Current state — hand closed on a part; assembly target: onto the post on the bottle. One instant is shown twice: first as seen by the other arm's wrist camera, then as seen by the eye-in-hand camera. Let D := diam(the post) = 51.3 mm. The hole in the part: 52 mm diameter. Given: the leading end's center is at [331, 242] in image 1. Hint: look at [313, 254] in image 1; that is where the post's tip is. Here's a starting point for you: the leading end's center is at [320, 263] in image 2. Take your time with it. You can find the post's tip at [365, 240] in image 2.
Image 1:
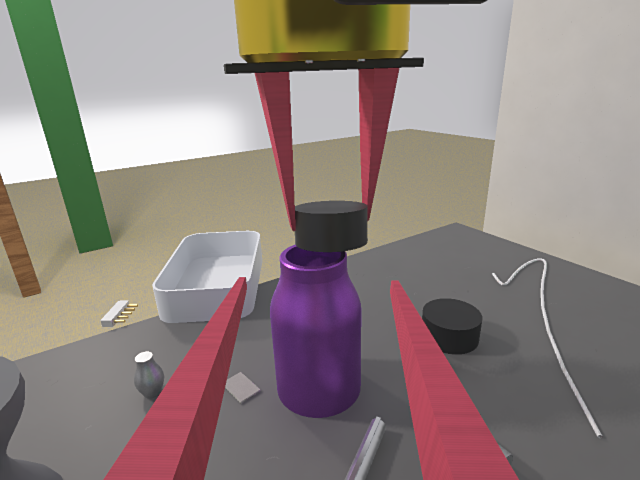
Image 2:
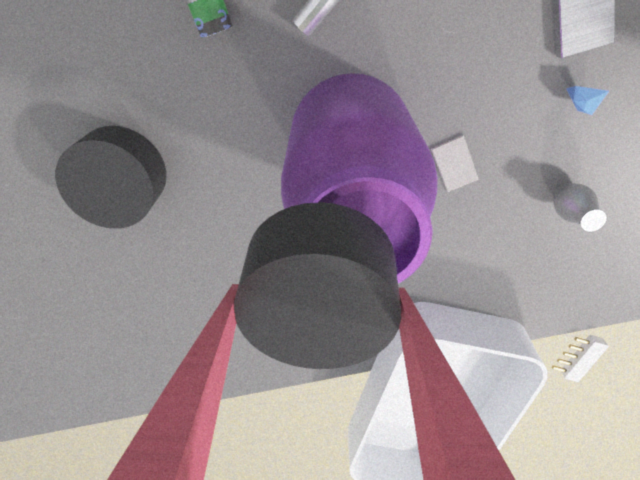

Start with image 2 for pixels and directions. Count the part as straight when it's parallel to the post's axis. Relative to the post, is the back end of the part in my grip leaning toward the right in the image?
No

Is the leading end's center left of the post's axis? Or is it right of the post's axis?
Left

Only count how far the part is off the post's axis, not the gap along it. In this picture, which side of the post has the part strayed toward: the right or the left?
It has strayed toward the left.

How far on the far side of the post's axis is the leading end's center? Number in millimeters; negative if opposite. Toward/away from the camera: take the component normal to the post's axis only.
6.6

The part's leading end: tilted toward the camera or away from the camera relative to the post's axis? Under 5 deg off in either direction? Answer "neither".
Toward

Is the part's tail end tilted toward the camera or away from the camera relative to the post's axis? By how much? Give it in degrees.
Away, 8 deg
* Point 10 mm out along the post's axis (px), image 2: [367, 254]
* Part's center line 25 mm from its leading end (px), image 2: [317, 311]
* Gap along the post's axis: 4.2 mm
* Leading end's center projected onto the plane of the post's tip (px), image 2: [320, 257]
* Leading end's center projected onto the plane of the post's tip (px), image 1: [331, 247]

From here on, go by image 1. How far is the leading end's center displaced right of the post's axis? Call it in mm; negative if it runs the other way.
14.3

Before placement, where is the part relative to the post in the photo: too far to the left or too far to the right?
It's too far to the right.
